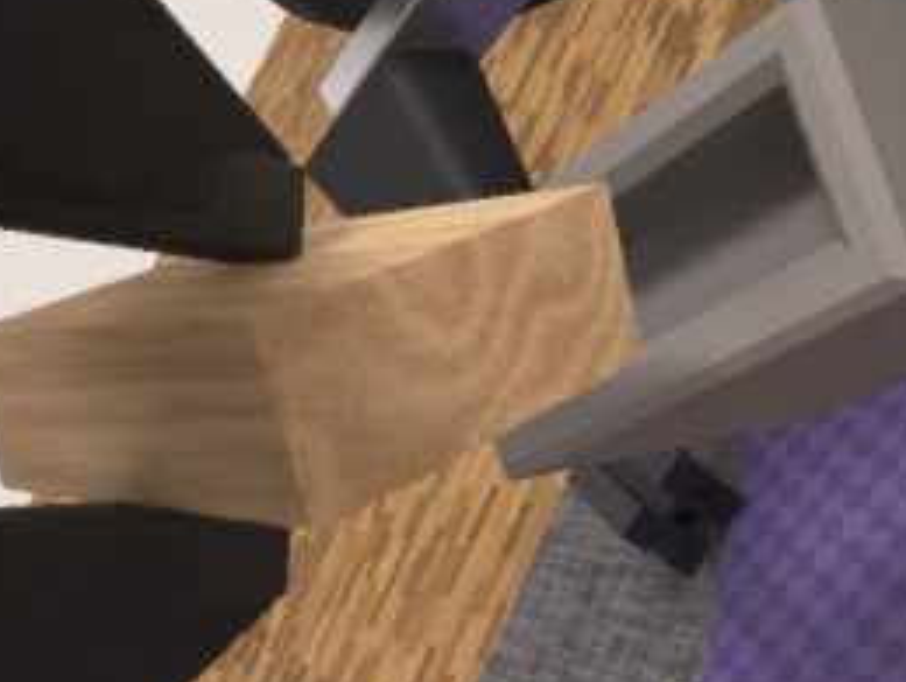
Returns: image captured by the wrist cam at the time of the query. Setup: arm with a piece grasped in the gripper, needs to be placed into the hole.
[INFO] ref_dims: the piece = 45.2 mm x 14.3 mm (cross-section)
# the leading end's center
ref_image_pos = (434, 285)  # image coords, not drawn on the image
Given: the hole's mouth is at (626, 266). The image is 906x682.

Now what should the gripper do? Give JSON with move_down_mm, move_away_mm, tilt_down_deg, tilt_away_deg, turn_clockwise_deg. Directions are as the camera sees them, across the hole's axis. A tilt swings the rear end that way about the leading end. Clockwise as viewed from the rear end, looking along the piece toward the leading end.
{"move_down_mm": -0.3, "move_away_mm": 0.1, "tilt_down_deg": -13, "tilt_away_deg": 5, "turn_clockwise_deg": -21}

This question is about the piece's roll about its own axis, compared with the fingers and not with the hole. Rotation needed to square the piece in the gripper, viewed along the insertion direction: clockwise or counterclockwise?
Clockwise

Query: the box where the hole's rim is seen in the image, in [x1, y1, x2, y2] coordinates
[475, 80, 826, 409]

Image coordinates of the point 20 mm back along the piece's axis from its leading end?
(267, 354)

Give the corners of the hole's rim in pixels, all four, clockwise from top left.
(475, 286), (769, 80), (826, 239), (514, 409)

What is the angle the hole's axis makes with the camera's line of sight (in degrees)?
43.8

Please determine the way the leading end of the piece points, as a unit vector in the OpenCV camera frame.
[0.69, -0.38, 0.62]

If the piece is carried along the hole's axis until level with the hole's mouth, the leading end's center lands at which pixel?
(627, 268)

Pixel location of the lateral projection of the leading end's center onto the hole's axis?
(433, 282)
